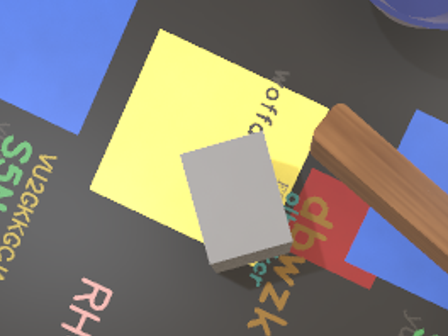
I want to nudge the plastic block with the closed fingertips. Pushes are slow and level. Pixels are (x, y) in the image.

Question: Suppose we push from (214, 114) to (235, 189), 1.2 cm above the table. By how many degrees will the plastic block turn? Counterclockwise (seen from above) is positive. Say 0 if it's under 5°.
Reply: 0
